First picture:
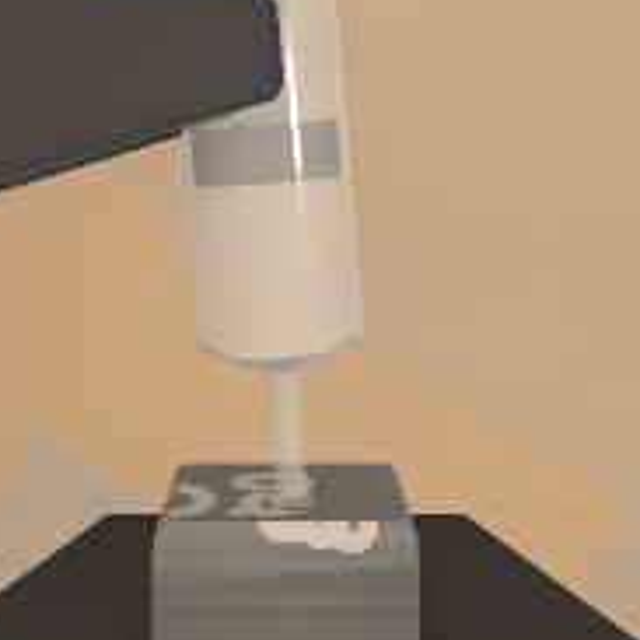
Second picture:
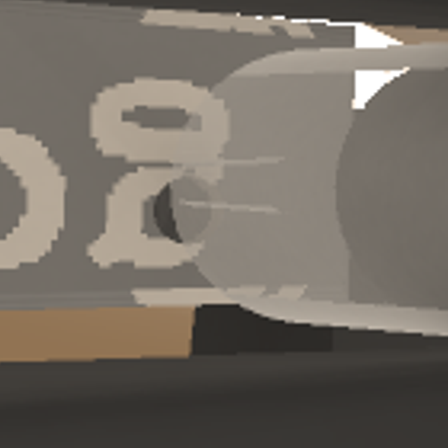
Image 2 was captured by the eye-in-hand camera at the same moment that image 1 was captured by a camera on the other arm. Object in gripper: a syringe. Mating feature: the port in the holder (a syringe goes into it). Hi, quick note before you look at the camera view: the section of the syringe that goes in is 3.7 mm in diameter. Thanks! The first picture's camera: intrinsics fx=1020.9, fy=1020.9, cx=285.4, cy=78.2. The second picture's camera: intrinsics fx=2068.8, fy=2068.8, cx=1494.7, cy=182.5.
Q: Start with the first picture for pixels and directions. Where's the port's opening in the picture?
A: (291, 502)
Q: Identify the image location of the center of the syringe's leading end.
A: (292, 493)
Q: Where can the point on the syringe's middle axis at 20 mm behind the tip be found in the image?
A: (277, 303)
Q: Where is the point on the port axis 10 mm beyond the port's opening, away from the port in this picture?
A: (291, 405)
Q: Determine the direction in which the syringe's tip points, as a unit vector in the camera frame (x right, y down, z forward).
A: [0.08, 1.00, -0.05]
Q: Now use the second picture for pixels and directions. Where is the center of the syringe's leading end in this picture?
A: (193, 183)
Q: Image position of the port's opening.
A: (189, 210)
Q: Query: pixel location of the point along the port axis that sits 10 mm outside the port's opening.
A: (276, 213)
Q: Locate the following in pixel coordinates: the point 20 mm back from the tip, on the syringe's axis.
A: (350, 186)
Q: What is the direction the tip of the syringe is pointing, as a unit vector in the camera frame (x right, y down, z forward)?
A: [-0.84, -0.01, 0.54]
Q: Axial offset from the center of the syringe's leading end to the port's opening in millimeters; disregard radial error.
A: 0 mm
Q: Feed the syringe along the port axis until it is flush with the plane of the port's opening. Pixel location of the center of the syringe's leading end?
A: (191, 183)
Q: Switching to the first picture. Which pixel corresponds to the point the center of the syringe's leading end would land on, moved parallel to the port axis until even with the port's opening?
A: (292, 495)
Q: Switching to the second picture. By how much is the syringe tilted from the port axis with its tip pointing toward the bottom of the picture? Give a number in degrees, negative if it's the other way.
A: 0
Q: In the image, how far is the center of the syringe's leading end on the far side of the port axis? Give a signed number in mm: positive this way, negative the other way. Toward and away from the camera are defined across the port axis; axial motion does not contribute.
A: 0
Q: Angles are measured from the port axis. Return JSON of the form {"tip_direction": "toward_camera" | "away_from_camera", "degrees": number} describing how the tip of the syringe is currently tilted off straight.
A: {"tip_direction": "away_from_camera", "degrees": 4}
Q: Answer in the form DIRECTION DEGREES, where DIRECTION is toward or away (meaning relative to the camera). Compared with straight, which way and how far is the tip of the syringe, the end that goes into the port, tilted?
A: away 4
